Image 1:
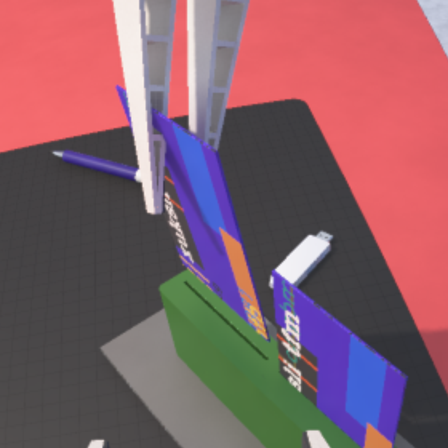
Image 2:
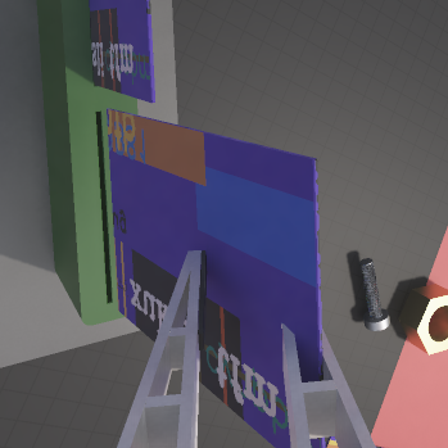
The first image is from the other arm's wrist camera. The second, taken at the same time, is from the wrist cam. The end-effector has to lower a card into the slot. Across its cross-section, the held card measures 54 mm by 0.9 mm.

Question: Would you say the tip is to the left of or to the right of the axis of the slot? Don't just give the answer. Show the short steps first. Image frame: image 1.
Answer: Tip at [224, 300], slot at [223, 317]
Gap along the axis ≈ 12.0 mm
Pushed straight in, it lands at [227, 321]
Its miss has a component of 3.3 px right
Scale that way ≈ 2.56 px/mm
Offset = 3.3 / 2.56 = 1.3 mm
=> right
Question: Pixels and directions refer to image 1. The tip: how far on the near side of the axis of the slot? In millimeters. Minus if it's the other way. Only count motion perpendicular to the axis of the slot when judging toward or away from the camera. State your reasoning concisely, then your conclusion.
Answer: Image 1: tip at [224, 300], slot at [223, 317]
Image 2: tip at [113, 210], slot at [104, 208]
Let g be the gap along the axis, d the offset away from image 1's camera, and s the offset to the right in image 1
s ≈ 1.3 mm
In image 1 it looks 6.5 mm out along the axis: 0.66 g + 0.75 d = 6.5
In image 2 it looks -1.3 mm across the axis (down is positive): 0.92 d + 0.38 s = -1.3
Solving: g = 12.1 mm, d = -2.0 mm
=> 2.0
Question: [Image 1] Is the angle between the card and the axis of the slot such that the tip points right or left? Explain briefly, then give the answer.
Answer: Tip at [224, 300]
50 mm back along its center line: [191, 204]
If it were straight, that would be at [207, 195]
The difference has a component of 17.8 px left
At about 3.12 px/mm, that's 17.8 / 3.12 = 5.7 mm
Its rear end leans asin(5.7 / 50) = 7° that way, so its tip points right
=> right
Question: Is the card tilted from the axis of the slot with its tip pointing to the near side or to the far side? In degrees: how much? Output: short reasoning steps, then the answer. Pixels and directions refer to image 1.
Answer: If it were straight, the card would be seen about 43° from end-on
It's seen about 40° from end-on
Its rear end leans 43 - 40 = 3° to the near side, so its tip points to the far side
=> far side, 3°
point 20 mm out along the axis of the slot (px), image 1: [217, 282]
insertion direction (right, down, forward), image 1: [0.05, 0.70, 0.71]
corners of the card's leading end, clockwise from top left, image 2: [106, 114], [109, 113], [120, 304], [117, 305]
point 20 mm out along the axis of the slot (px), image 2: [122, 227]
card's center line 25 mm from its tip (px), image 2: [154, 233]
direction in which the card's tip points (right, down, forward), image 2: [-0.62, -0.06, 0.78]
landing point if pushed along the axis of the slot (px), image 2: [103, 200]
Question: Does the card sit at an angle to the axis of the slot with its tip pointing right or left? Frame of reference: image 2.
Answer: left
